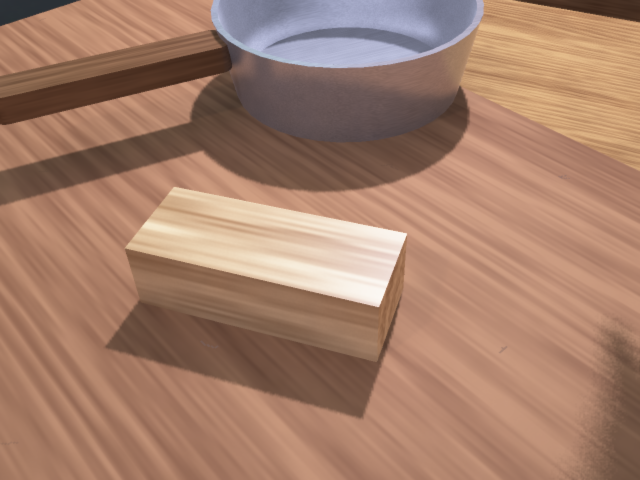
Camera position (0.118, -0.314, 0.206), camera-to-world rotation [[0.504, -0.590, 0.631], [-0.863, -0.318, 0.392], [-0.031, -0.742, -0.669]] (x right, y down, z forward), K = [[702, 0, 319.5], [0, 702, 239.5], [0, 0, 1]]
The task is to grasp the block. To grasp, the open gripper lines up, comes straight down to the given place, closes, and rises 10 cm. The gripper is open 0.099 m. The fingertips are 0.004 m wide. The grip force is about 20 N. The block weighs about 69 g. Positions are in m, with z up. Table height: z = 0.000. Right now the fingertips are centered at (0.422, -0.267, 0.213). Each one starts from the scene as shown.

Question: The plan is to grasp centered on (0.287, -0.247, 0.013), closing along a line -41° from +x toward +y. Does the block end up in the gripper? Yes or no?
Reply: No

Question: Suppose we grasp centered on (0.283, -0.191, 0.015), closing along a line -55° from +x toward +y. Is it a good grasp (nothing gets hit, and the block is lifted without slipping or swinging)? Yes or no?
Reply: No

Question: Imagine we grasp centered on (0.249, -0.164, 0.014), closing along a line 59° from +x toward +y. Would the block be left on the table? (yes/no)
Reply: yes

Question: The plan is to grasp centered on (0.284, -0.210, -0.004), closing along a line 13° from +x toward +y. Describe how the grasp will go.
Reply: A finger hits the table on the way in.
